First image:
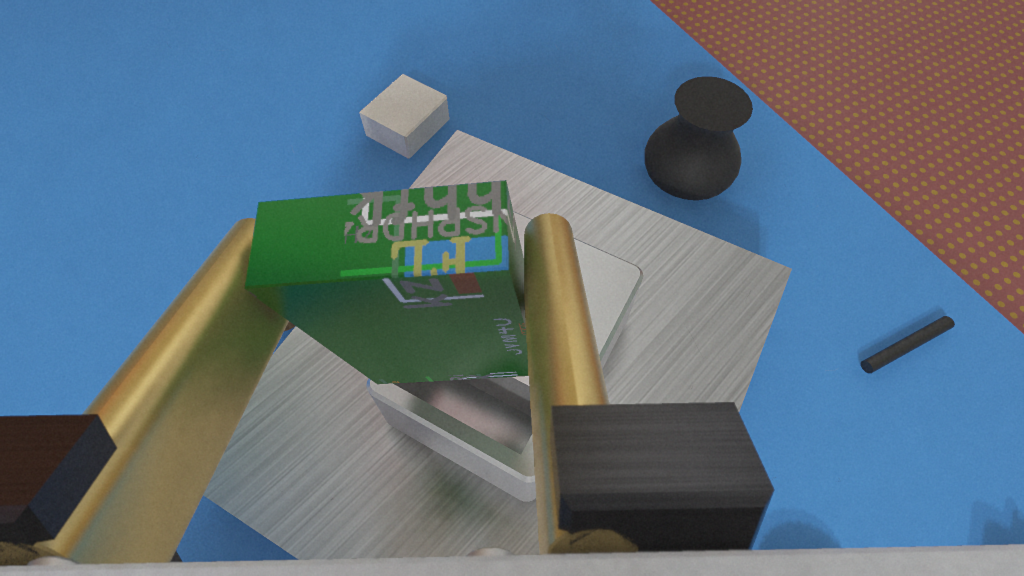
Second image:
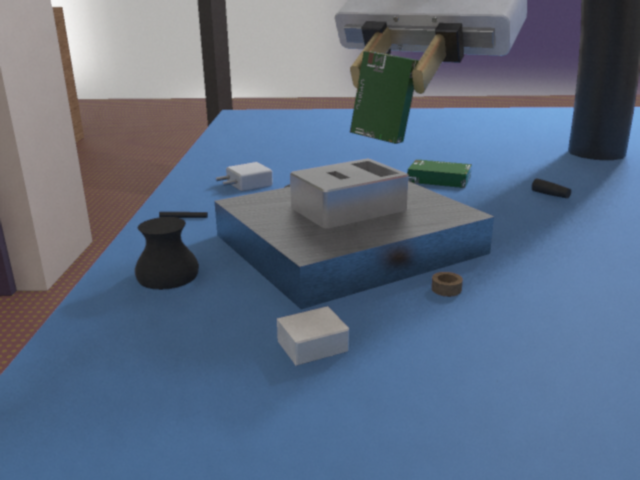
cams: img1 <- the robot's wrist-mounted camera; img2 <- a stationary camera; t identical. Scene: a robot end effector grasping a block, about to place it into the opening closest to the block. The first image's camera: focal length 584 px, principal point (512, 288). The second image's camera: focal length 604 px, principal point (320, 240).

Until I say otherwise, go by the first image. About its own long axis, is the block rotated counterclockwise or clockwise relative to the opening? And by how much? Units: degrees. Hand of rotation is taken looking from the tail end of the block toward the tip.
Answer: Counterclockwise, 30 degrees

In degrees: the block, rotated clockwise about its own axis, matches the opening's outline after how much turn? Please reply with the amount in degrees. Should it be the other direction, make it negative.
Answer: 30

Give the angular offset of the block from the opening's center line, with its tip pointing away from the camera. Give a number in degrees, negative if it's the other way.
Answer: 6

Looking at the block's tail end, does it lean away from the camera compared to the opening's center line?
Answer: No

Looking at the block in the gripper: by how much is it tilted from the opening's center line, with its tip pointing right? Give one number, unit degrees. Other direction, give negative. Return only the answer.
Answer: 8

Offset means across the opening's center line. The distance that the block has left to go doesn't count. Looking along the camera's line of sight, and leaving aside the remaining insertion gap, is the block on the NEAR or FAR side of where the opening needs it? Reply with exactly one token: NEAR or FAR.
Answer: FAR

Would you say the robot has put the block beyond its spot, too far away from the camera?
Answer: Yes

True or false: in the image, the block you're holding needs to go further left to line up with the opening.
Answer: False

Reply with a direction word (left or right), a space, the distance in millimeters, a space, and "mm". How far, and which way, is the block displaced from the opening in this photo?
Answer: left 1 mm
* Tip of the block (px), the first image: (457, 350)
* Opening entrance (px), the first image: (469, 389)
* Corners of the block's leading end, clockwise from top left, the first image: (381, 326), (536, 316), (539, 375), (377, 384)
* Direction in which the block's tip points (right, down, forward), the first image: [0.11, 0.38, 0.92]
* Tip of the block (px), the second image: (376, 137)
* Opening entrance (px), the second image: (374, 168)
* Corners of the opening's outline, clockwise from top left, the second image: (350, 163), (368, 160), (400, 173), (380, 177)
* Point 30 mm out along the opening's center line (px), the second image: (375, 132)
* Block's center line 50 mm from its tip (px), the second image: (388, 74)
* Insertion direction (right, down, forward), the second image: [0.01, 0.92, 0.39]
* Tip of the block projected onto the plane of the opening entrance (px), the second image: (375, 169)
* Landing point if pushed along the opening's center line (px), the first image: (464, 386)

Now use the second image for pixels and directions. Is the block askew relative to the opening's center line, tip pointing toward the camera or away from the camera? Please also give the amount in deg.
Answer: Toward, 4 degrees

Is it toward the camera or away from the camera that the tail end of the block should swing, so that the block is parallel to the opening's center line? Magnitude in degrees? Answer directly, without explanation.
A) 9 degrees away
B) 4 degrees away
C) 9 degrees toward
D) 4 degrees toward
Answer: D

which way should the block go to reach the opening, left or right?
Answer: left

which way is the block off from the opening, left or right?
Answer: right
